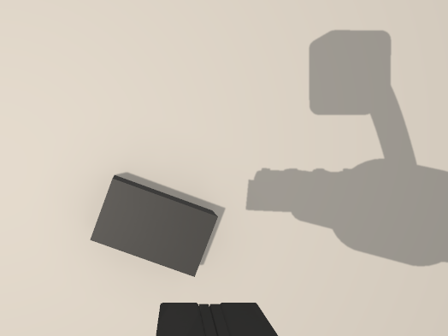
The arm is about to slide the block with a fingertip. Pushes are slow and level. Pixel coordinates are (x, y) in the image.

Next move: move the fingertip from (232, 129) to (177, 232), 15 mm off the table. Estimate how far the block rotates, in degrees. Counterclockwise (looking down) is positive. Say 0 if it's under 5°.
-28
